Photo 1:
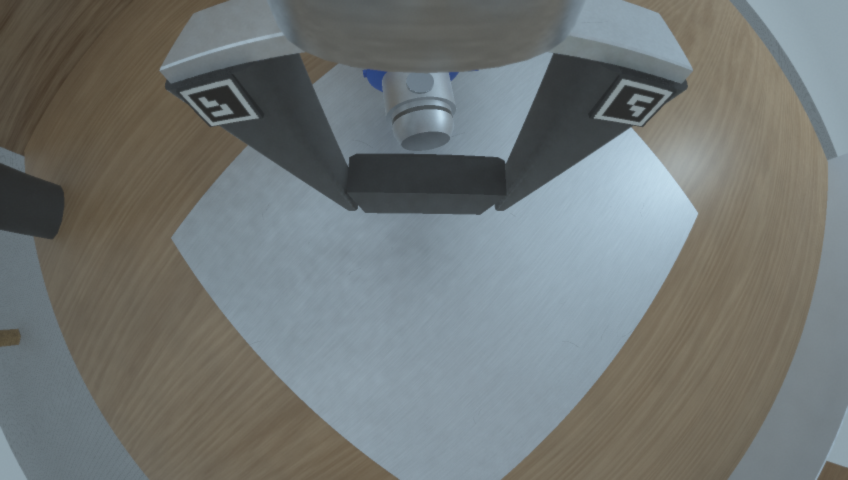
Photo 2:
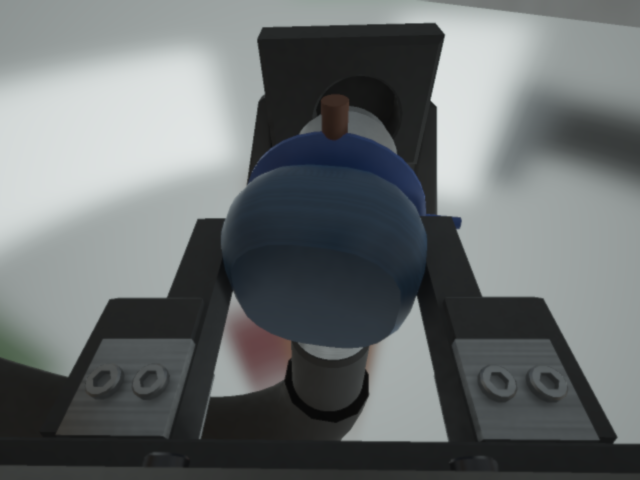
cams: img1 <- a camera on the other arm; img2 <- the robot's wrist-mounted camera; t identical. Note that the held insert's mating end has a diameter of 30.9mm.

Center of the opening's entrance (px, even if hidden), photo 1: x=433, y=168
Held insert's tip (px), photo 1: x=425, y=141
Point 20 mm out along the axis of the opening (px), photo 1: x=433, y=130
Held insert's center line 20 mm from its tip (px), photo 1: x=420, y=107
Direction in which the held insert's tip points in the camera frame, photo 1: [0.14, 0.99, -0.08]
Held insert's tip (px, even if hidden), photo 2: x=348, y=138
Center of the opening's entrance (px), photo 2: x=356, y=121
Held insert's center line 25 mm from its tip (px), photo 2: x=340, y=176
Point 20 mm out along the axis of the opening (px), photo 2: x=360, y=147
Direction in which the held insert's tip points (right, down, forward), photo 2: [0.17, -0.72, 0.68]
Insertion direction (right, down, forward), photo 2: [0.01, -0.73, 0.68]
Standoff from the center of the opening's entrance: 13.8 mm
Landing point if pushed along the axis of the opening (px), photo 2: x=347, y=121
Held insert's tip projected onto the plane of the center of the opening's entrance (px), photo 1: x=425, y=168
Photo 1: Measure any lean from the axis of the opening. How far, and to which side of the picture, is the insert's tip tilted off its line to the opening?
8.8° to the right
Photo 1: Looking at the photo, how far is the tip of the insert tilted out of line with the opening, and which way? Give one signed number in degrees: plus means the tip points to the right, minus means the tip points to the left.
8.8°
